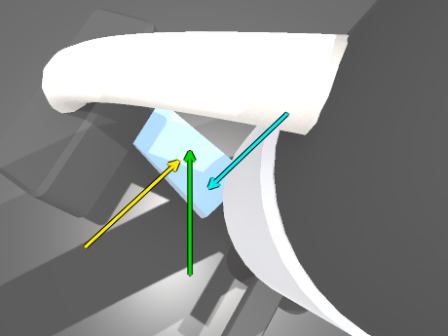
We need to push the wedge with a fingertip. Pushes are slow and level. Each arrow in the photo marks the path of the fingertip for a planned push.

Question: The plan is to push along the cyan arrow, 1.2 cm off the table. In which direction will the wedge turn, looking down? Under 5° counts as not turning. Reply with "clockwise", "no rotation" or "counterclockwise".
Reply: clockwise
